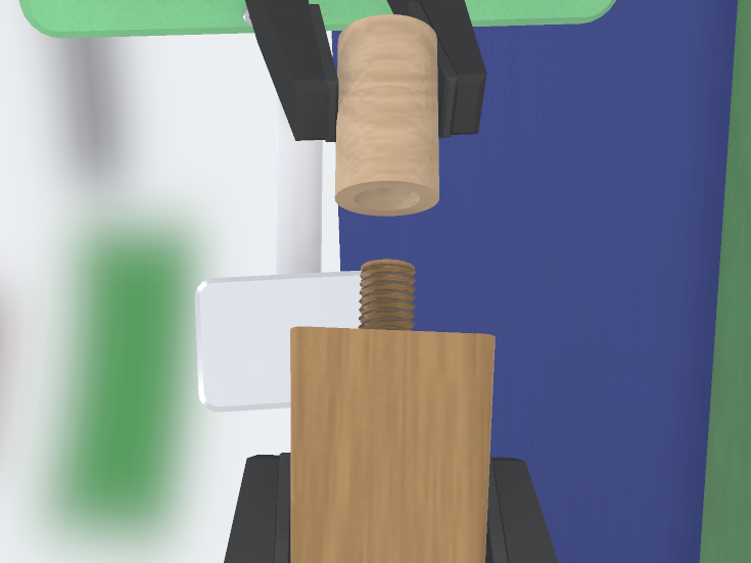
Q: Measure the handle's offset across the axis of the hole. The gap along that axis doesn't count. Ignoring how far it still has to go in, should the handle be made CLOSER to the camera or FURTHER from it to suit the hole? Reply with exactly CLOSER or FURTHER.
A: CLOSER

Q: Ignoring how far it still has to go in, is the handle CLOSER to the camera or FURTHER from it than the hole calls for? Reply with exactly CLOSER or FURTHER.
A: FURTHER

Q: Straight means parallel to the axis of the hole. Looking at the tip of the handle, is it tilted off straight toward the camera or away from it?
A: Away

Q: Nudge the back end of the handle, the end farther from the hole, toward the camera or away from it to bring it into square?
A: Away from it

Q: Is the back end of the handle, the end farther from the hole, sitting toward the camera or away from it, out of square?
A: Toward the camera
